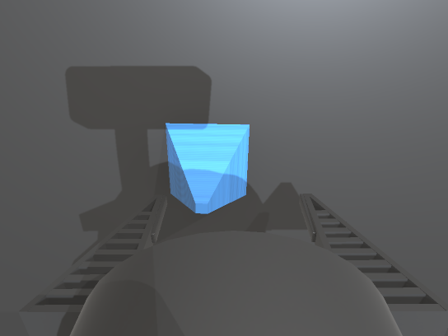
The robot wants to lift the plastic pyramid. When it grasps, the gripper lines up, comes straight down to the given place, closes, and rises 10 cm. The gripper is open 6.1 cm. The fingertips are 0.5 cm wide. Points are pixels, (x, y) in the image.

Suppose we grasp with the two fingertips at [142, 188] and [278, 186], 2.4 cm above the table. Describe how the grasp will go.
It's held firmly, and lifts cleanly.
